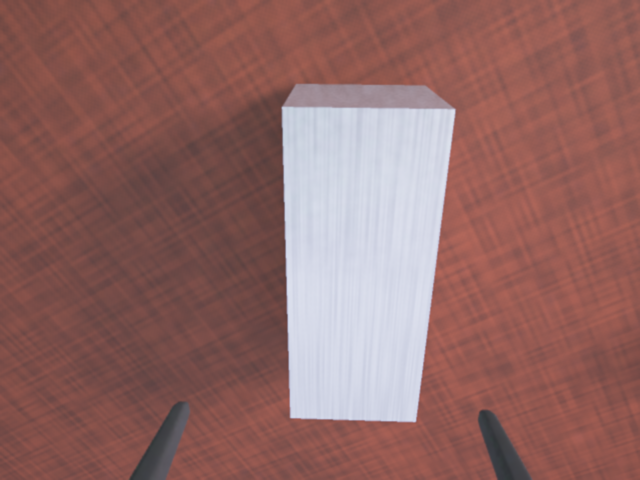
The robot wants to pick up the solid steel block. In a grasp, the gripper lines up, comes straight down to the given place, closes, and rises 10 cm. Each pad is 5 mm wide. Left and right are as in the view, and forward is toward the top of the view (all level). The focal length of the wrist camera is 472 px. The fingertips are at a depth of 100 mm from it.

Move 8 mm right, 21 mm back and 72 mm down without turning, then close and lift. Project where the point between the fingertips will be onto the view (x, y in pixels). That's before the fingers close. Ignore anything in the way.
[356, 306]

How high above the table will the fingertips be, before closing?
59 mm

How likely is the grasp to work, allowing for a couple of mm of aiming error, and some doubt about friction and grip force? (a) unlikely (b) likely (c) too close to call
a
